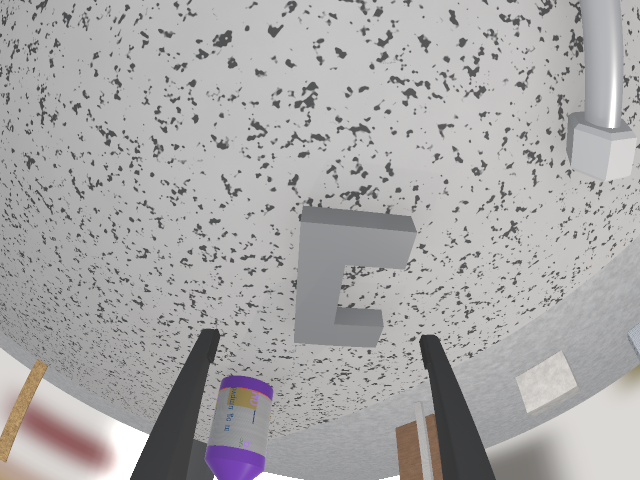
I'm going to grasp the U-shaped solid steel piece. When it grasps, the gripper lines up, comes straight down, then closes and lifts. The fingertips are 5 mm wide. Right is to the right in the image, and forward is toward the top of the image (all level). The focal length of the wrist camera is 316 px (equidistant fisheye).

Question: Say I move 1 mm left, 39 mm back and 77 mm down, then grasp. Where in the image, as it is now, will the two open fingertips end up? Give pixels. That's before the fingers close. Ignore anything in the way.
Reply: (257, 277) and (385, 281)

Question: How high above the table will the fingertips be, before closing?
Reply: 7 mm

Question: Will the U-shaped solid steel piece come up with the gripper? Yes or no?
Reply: Yes

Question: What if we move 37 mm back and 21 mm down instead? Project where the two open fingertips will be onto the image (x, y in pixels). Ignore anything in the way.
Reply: (242, 341) and (398, 345)

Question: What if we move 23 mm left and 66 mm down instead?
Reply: (211, 241) and (359, 245)
